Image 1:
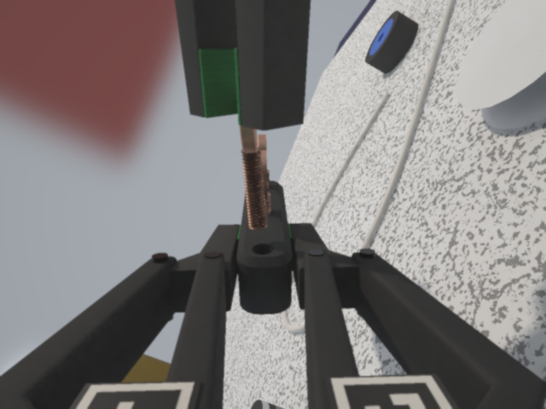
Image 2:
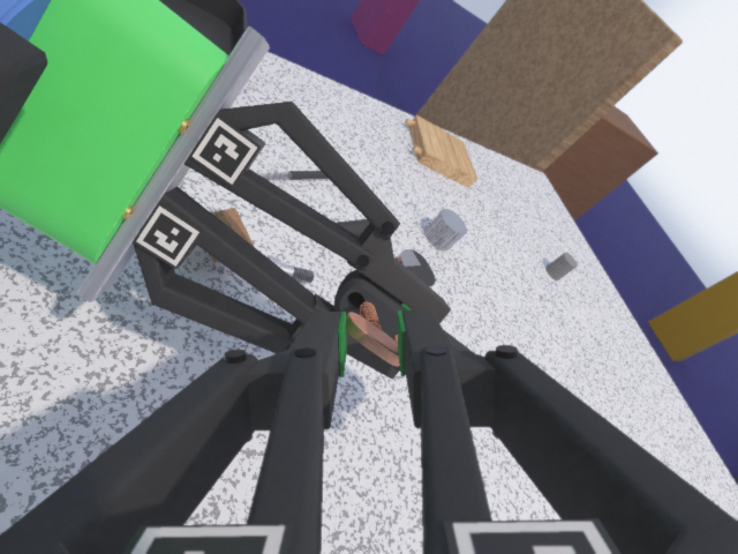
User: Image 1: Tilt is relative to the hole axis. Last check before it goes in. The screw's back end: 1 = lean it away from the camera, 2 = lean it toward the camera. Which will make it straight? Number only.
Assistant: 2
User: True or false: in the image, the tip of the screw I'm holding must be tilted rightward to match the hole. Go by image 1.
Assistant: False
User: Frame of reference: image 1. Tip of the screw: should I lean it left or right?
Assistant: Left.
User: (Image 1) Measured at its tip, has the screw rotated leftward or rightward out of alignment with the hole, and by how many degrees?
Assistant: Rightward, 3°
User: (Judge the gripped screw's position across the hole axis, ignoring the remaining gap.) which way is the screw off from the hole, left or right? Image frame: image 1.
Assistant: left
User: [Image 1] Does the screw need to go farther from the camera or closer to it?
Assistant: Closer to the camera, by 4.6 mm.
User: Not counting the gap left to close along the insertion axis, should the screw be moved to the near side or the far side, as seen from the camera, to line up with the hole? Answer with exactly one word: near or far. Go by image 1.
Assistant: near
